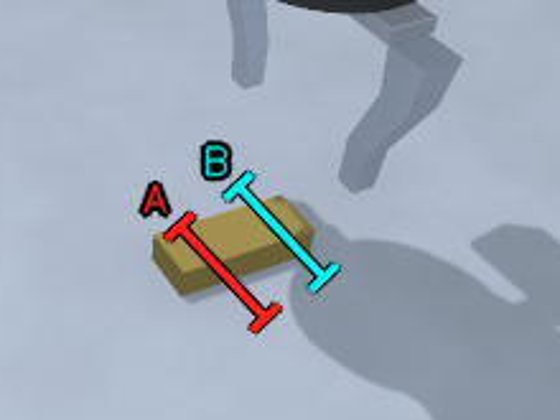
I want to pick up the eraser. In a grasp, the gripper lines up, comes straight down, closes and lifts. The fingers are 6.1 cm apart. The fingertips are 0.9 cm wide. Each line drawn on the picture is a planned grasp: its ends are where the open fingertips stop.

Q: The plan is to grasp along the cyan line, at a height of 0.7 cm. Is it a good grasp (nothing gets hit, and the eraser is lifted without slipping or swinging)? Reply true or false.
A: true
